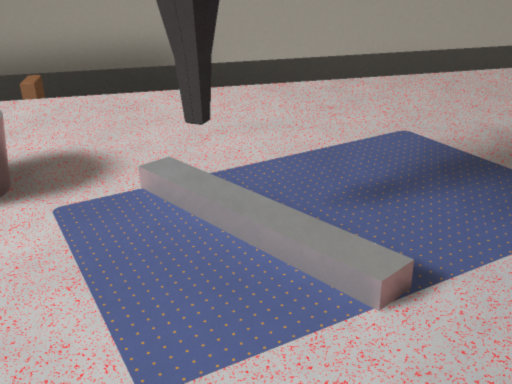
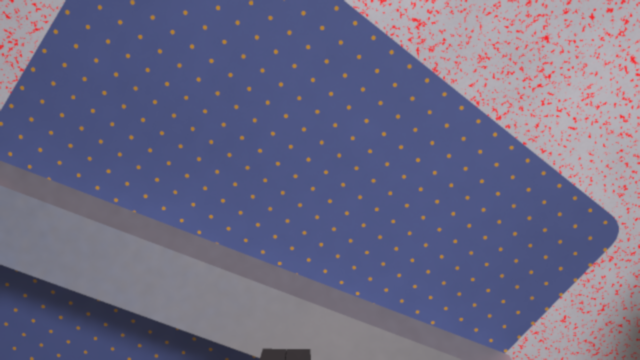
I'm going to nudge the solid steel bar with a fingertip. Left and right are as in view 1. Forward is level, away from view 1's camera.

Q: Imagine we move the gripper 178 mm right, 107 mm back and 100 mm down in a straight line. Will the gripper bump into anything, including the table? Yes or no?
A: Yes
